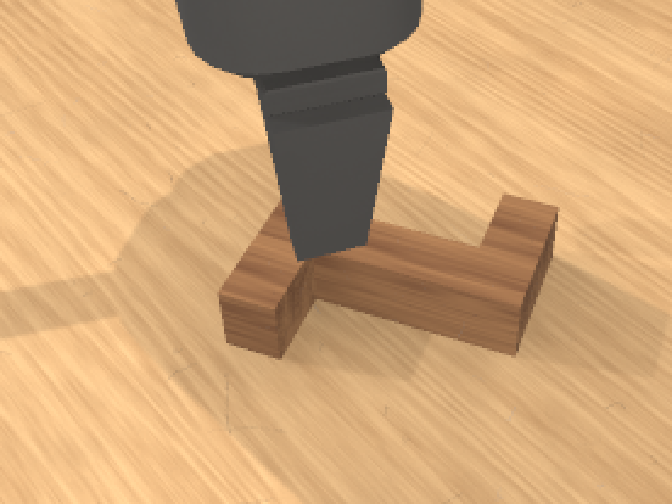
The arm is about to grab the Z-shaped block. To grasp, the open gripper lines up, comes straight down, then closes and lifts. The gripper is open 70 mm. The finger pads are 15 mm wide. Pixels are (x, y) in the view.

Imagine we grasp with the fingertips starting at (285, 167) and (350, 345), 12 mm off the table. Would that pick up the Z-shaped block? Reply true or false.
true
